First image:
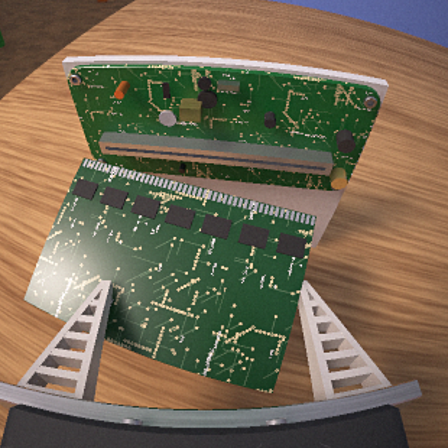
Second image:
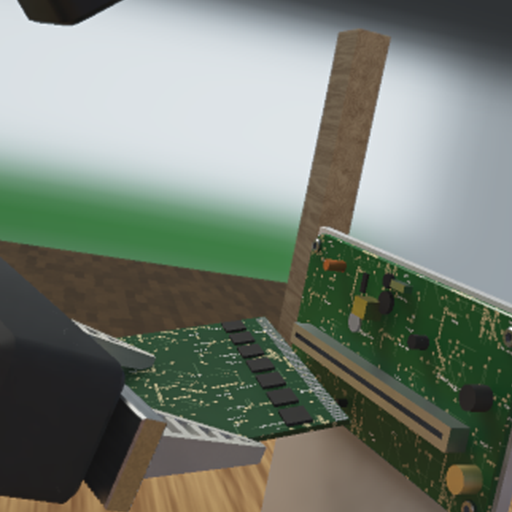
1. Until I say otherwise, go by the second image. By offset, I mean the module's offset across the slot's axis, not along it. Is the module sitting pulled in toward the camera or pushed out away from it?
Pushed out away from the camera, 4.9 mm.

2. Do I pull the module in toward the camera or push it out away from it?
Pull it in toward the camera, 4.9 mm.

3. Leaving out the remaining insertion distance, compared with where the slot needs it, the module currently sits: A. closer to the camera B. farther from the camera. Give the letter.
B

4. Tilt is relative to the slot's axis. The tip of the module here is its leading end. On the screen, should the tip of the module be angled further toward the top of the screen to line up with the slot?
No

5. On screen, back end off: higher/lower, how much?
Lower, 12.1°

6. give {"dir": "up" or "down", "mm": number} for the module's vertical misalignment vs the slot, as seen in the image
{"dir": "up", "mm": 4.4}

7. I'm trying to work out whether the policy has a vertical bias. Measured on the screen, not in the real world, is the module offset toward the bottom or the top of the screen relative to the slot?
Top

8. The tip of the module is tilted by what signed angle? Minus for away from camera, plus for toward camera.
+13.9°

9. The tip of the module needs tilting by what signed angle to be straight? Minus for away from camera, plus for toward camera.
-13.9°
